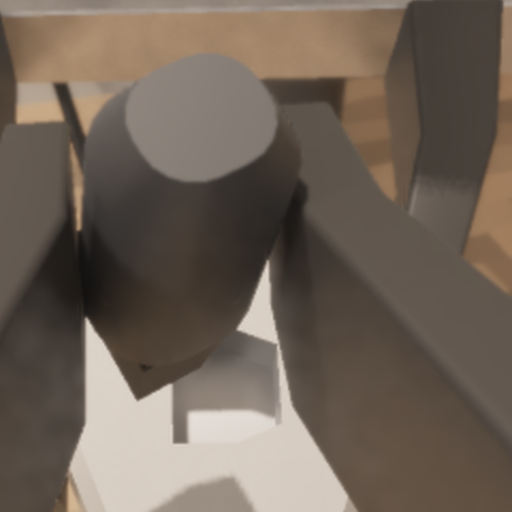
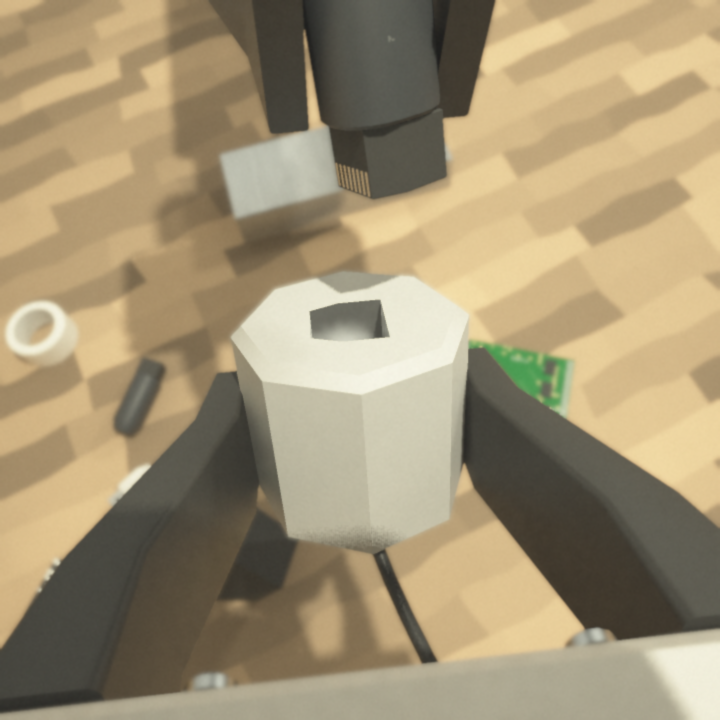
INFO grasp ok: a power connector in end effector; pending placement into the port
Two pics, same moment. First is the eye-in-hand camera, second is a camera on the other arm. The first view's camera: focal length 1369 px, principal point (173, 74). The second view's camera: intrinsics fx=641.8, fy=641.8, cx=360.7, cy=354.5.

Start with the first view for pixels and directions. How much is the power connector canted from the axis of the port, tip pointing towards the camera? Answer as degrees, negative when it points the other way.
1
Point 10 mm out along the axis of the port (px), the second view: (343, 266)
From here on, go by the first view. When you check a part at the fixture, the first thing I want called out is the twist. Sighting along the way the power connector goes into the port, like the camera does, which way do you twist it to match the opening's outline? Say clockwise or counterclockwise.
clockwise
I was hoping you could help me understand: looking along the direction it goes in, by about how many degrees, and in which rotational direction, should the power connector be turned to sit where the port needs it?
29° clockwise
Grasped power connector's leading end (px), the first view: (157, 320)
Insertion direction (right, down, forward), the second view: [0.06, 0.85, 0.53]
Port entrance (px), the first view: (225, 384)
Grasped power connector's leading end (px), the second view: (388, 181)
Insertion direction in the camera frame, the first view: [0.00, 0.49, 0.87]
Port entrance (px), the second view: (347, 320)
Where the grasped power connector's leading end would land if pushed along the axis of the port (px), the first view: (159, 384)
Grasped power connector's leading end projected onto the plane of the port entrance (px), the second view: (393, 316)
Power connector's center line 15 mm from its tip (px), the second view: (375, 76)
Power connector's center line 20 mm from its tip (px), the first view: (173, 244)
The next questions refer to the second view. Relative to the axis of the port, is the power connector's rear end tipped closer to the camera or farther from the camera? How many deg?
1 degree closer
